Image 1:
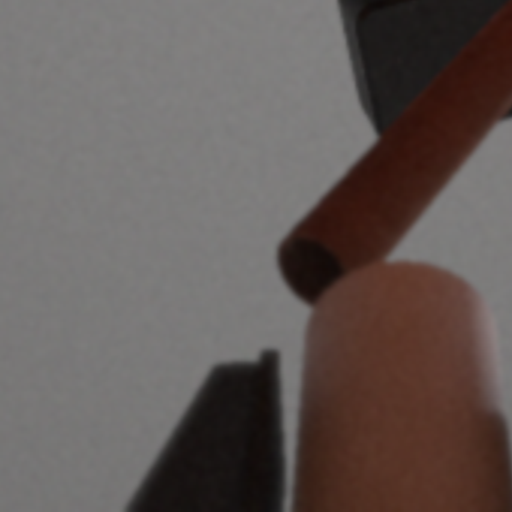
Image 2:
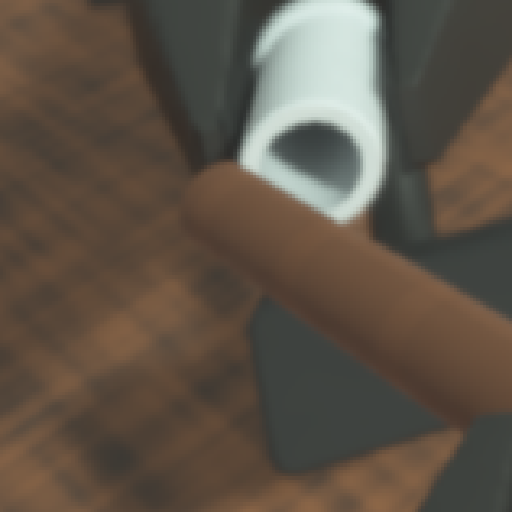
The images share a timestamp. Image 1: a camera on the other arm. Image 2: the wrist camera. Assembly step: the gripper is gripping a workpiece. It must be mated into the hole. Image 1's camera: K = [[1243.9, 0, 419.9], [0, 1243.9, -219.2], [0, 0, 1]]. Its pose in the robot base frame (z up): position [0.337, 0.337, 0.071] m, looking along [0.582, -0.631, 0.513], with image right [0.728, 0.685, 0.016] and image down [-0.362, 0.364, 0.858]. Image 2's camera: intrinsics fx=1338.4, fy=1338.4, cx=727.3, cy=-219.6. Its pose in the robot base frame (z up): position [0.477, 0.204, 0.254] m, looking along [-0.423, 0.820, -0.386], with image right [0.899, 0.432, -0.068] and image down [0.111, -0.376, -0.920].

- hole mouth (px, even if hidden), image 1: [400, 337]
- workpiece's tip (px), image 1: [314, 273]
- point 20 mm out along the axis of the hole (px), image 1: [397, 184]
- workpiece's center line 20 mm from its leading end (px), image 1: [421, 152]
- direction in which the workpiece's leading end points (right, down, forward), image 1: [-0.48, 0.30, -0.82]
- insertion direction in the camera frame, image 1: [0.03, 0.30, -0.95]
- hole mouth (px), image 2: [311, 167]
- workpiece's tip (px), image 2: [220, 204]
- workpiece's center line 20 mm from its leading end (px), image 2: [317, 266]
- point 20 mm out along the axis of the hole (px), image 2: [300, 253]
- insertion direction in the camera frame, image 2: [-0.25, -0.14, 0.96]
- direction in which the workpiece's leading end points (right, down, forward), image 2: [-0.70, -0.06, 0.71]
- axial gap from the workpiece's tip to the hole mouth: 12.2 mm
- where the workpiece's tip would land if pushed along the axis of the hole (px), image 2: [233, 154]
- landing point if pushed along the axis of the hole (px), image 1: [306, 376]

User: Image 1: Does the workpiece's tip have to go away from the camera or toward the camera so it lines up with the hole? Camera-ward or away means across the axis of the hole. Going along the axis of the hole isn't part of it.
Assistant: toward

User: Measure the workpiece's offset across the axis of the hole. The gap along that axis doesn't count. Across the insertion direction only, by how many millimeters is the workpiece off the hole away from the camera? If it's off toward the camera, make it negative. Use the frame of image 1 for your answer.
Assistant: +3.9 mm

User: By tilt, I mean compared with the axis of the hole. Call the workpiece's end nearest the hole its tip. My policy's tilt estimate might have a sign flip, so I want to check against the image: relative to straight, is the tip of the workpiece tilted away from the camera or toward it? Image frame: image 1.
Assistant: The tip is tilted away from the camera.

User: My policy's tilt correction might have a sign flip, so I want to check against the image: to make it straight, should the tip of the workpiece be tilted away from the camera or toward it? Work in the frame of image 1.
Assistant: The tip should be tilted toward the camera.

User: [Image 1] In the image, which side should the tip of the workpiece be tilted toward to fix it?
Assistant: Right

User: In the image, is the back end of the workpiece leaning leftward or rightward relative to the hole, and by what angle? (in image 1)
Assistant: Rightward, 30°

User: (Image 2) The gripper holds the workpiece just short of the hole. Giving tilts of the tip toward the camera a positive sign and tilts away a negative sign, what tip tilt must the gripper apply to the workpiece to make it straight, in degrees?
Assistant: +10°

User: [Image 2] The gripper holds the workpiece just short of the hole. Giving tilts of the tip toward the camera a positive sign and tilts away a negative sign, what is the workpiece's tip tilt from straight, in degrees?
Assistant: -10°
